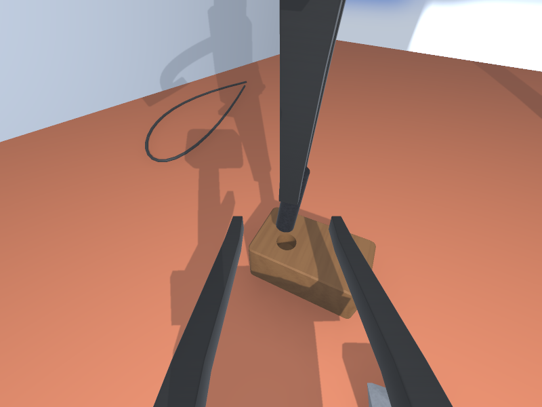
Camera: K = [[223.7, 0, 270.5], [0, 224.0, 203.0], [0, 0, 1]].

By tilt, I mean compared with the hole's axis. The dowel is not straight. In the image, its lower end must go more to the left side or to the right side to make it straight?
right

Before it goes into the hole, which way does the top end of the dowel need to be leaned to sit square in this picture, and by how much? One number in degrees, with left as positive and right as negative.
5°

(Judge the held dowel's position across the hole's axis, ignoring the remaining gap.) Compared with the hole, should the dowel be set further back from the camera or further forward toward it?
Further forward

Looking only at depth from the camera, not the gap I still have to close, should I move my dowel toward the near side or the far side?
Toward the near side.

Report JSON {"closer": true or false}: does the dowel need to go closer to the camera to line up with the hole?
{"closer": true}

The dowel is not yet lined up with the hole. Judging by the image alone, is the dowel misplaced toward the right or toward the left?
Toward the left

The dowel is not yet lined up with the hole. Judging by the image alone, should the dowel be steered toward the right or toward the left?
Toward the right
